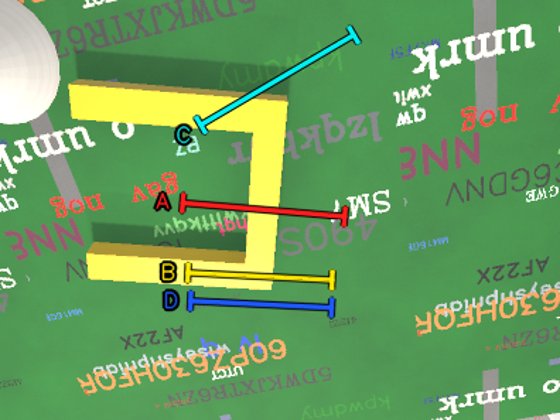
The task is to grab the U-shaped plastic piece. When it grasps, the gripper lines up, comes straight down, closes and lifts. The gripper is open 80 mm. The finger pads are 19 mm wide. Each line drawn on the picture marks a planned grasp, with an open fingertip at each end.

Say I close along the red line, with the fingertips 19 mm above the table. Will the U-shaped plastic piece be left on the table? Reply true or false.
true
